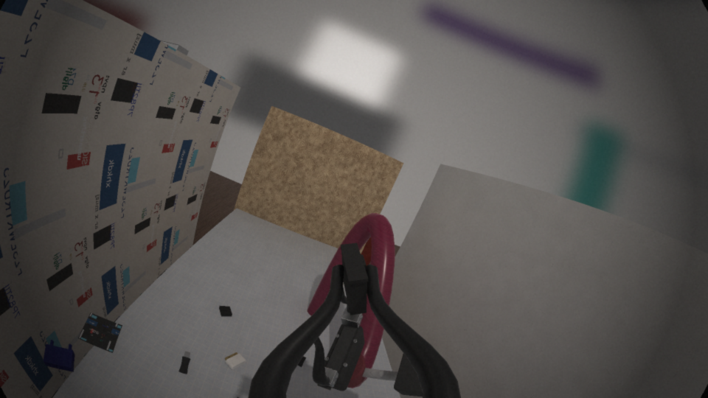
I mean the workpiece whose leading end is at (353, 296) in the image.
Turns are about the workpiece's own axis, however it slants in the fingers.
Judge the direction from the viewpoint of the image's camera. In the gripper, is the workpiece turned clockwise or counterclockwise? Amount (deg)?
Counterclockwise, 10°
